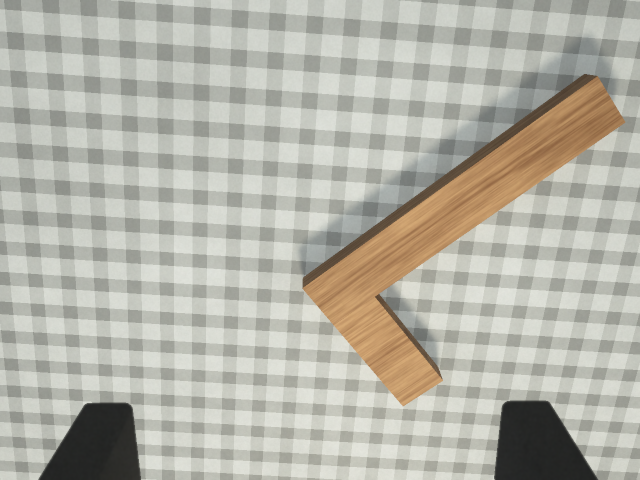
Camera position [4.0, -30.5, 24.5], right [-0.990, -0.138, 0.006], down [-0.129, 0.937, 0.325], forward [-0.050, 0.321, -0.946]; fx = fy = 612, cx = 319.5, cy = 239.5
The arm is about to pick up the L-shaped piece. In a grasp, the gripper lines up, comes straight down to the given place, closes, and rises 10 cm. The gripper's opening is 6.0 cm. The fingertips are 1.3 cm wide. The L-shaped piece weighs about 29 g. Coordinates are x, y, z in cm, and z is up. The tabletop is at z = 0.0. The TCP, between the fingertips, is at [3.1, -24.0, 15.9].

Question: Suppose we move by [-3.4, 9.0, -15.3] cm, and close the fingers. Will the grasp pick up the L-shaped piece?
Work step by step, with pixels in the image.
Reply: Open fingertips: [298, 400] and [430, 400]
Their height above the table: 0.6 cm
Way in: clear.
The fingers overlap it by 0.6 cm from their tips.
They only catch its edge, so the first finger pushes it aside.
Answer: No.

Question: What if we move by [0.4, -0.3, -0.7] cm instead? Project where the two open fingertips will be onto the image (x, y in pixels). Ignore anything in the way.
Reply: [129, 398] and [469, 396]

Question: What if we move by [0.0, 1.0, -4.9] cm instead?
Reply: [190, 350] and [432, 349]
